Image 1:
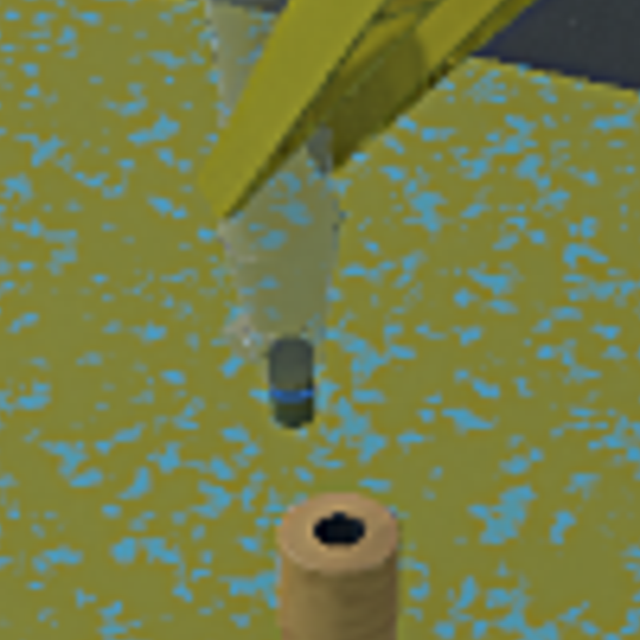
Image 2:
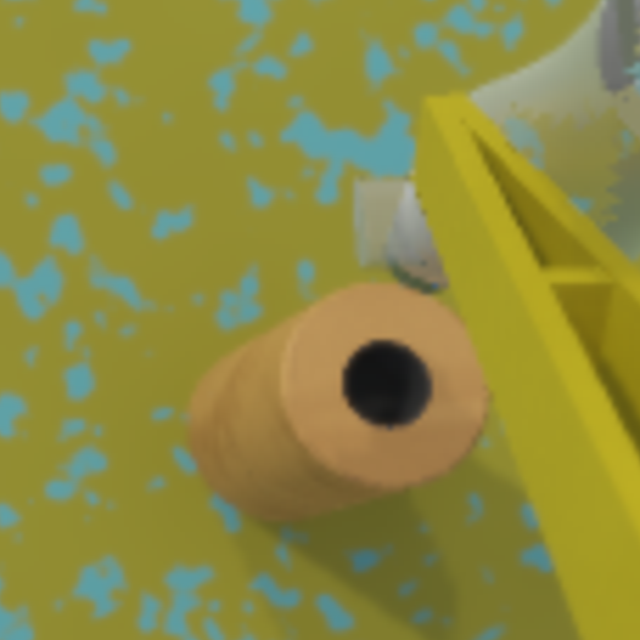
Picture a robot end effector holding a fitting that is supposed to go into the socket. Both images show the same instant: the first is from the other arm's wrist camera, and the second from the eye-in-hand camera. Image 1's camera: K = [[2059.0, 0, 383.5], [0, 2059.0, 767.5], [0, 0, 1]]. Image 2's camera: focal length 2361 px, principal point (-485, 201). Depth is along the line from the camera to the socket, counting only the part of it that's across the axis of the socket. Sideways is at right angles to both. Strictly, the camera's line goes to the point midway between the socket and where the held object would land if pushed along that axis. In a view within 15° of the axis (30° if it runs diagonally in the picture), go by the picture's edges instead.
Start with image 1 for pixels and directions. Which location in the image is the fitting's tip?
(294, 413)
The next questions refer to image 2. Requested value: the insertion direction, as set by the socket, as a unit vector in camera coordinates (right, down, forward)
[0.04, 0.21, 0.98]
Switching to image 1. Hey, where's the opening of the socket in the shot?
(339, 530)
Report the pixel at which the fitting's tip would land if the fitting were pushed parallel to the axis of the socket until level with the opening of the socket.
(295, 507)
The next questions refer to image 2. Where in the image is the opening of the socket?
(387, 384)
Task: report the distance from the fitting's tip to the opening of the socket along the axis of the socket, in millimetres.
15.1 mm
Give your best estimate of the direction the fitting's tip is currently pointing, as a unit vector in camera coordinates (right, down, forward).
[0.13, 0.17, 0.98]
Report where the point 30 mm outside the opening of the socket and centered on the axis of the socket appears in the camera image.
(535, 320)
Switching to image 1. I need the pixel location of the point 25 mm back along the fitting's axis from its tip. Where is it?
(283, 250)
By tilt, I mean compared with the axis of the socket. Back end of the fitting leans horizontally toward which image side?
Left
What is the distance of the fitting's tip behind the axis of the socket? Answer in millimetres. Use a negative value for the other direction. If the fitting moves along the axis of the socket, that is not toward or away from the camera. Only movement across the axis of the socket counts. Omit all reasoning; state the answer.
4.5
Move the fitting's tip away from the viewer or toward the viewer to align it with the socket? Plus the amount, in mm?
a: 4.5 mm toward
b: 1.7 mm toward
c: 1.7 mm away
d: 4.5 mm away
a
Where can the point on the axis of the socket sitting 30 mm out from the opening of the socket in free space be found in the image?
(341, 335)
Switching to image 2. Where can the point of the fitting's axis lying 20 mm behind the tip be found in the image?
(504, 205)
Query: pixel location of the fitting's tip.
(425, 254)
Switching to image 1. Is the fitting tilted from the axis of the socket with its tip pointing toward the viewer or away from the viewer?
away
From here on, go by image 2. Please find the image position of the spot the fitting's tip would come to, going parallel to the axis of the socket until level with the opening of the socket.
(359, 291)
